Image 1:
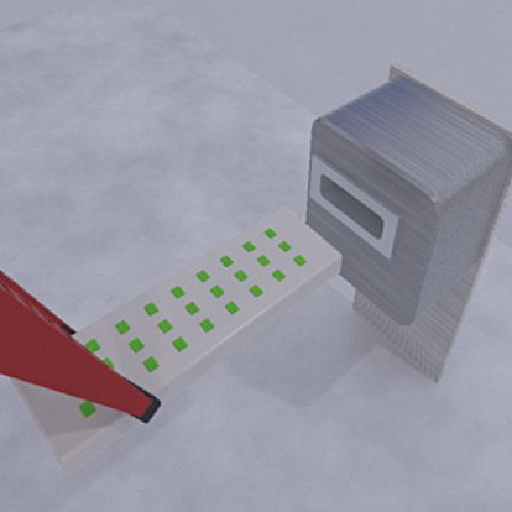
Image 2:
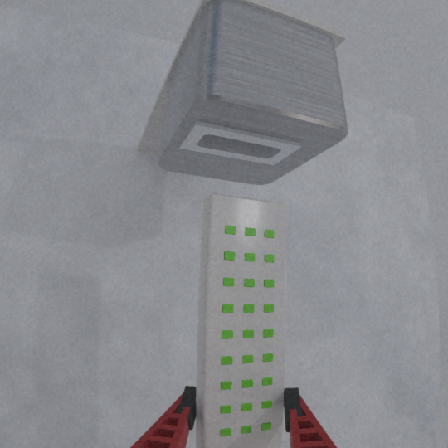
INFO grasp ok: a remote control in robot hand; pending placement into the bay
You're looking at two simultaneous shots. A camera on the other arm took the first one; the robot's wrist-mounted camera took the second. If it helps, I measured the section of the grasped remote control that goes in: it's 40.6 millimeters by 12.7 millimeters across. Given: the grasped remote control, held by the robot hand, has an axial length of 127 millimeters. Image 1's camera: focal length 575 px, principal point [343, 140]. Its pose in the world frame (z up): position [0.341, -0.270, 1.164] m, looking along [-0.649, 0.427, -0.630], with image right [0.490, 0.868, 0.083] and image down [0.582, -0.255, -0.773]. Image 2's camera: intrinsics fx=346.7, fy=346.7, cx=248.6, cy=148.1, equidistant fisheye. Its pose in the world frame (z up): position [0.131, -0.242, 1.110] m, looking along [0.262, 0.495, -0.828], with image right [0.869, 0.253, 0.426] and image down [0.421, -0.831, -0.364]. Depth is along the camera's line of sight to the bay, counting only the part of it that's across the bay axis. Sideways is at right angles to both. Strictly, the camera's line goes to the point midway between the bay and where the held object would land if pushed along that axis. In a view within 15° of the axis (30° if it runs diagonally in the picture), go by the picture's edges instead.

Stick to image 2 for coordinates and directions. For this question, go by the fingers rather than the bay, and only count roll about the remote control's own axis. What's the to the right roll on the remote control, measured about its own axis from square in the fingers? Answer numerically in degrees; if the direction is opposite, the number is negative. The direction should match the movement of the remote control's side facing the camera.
28.1
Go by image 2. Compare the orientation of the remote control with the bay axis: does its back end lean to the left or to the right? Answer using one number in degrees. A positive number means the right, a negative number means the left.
-0.8
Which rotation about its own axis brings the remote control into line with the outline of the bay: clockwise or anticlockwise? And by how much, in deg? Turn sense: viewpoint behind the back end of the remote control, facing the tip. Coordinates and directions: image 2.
0.5° anticlockwise
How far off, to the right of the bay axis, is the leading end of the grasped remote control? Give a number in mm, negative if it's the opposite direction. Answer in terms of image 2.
3.0
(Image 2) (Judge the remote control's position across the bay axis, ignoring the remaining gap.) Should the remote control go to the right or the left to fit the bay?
It should go to the left.
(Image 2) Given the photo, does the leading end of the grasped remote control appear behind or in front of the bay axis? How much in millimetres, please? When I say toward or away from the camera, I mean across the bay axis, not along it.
0.4 mm behind
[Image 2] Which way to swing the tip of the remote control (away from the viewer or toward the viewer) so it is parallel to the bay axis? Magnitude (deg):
0.0°
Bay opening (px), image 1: [350, 206]
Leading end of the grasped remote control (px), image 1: [312, 237]
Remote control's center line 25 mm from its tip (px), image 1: [270, 265]
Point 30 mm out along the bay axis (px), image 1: [306, 236]
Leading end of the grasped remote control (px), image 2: [245, 200]
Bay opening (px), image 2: [239, 147]
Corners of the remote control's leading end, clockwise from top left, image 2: [205, 197], [212, 192], [283, 202], [273, 207]
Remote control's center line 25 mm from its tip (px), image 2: [243, 250]
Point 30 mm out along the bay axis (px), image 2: [238, 202]
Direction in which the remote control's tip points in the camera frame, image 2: [0.02, -0.91, 0.40]
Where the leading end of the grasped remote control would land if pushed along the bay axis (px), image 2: [245, 147]
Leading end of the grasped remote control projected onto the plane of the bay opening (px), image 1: [354, 208]
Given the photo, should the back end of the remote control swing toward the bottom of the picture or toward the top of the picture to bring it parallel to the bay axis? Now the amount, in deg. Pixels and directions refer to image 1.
0.4° down
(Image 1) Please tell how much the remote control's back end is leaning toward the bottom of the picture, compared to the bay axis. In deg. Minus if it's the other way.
-0.4
